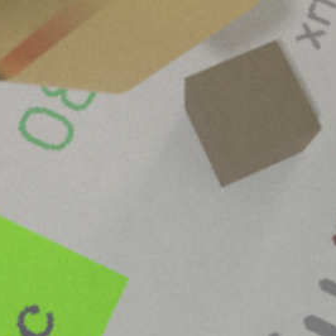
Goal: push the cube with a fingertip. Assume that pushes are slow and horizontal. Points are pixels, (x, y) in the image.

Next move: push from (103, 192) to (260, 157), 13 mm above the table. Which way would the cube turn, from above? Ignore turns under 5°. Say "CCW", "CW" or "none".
CCW
